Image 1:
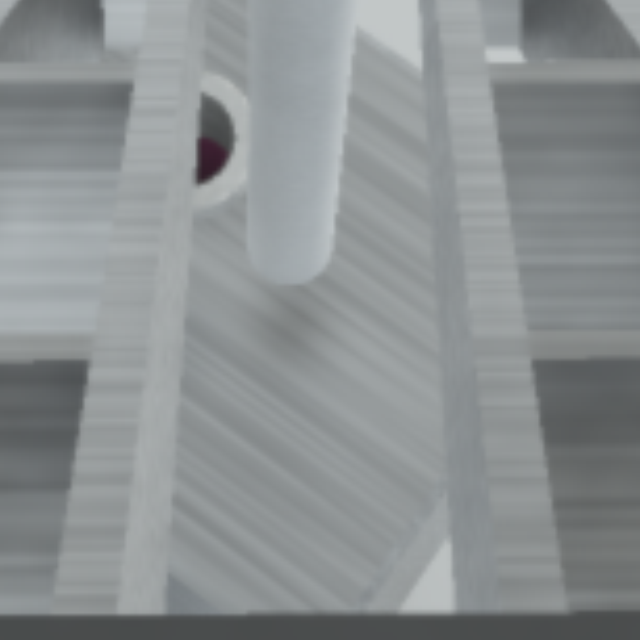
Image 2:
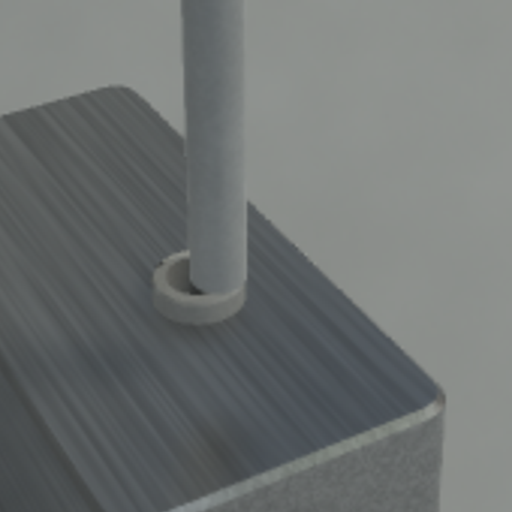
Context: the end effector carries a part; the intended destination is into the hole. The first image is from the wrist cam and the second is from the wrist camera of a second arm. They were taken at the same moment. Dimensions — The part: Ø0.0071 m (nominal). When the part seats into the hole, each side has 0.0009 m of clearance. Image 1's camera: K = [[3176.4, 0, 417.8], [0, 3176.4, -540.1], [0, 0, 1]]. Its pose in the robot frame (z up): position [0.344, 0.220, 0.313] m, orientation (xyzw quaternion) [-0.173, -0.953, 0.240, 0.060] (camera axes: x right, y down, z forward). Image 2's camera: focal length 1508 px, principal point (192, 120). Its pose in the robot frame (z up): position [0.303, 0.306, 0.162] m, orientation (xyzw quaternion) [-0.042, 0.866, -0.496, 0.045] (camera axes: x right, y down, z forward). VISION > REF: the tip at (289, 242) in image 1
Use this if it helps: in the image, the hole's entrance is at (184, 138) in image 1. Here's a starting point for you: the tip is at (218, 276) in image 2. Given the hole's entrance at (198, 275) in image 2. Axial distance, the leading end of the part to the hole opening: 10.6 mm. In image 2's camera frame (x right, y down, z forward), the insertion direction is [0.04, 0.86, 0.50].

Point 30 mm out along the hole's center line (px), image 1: (171, 27)
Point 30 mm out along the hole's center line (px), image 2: (189, 81)
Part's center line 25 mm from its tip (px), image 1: (294, 160)
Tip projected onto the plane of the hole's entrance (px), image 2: (220, 343)
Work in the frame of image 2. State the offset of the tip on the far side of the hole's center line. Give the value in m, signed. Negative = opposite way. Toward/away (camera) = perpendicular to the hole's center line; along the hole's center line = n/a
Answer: -0.015
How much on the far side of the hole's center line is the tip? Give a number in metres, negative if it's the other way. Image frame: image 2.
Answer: -0.015
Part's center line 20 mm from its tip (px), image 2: (215, 139)
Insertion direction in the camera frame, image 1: [-0.03, 0.48, 0.88]
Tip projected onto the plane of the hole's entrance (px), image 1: (290, 275)
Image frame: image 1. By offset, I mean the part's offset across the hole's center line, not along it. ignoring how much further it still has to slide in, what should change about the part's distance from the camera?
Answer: make it farther
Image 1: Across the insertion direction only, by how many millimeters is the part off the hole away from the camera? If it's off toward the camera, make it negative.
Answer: -13 mm
